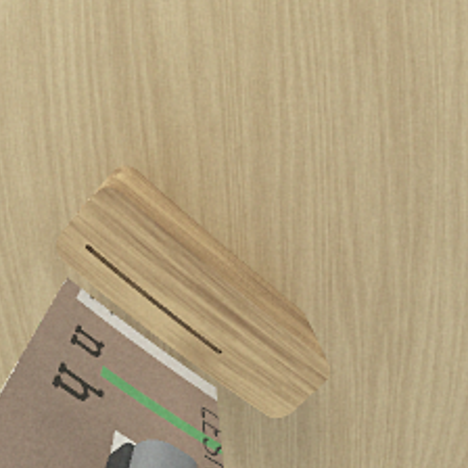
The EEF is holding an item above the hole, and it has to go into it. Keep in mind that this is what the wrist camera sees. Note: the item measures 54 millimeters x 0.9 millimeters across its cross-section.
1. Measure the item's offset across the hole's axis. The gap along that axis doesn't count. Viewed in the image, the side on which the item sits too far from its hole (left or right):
Left
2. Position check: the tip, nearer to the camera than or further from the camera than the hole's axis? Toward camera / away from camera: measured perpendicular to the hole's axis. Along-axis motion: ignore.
Further
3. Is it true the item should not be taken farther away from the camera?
Yes
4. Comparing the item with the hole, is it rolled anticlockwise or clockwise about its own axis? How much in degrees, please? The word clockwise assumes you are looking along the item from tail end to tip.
1 degree anticlockwise
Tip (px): (142, 337)
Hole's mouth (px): (155, 302)
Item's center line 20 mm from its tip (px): (136, 373)
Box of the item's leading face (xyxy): [69, 280, 212, 387]
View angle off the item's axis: 28 degrees
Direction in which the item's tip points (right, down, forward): [-0.10, -0.17, 0.98]
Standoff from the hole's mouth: 16.3 mm
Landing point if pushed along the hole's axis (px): (146, 312)
